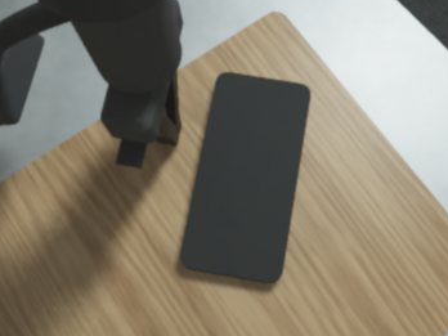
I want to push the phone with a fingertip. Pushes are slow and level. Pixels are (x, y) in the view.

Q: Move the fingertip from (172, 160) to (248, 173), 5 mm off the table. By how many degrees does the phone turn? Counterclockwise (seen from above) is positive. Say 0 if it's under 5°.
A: 0
